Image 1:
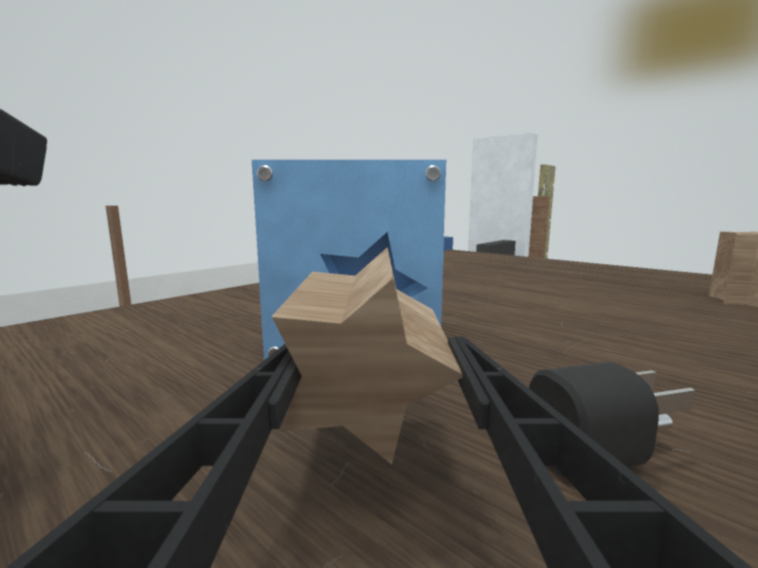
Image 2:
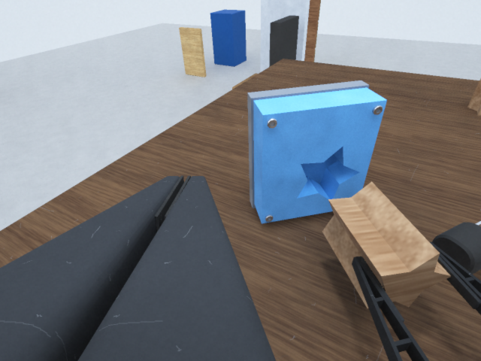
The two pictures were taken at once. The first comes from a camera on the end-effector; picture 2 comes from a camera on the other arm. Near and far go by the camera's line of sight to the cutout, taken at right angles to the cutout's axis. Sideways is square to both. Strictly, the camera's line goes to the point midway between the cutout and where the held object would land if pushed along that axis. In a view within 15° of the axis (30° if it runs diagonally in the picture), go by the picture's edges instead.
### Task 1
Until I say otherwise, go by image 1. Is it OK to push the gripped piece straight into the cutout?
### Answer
Yes. It's lined up and straight, so slide it straight in.
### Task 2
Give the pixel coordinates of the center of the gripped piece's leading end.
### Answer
[366, 309]
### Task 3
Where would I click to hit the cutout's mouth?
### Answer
[368, 288]
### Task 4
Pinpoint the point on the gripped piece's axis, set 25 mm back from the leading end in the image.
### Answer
[364, 333]
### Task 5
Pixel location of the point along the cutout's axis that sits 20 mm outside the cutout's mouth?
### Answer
[367, 299]
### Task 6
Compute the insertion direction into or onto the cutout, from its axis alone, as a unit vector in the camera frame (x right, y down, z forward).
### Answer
[0.00, -0.21, 0.98]
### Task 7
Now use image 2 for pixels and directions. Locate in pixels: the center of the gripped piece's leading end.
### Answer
[353, 211]
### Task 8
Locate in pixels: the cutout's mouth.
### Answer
[326, 177]
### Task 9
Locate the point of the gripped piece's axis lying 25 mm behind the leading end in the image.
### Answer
[376, 241]
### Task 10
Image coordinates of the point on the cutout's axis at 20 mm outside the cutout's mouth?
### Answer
[339, 194]
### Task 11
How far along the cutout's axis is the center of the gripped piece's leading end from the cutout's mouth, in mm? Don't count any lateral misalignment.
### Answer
36.9 mm
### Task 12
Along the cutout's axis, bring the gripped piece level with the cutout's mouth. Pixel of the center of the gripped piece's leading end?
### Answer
[326, 176]
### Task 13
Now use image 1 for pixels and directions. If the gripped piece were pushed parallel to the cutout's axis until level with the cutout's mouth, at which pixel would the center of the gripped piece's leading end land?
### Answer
[369, 286]
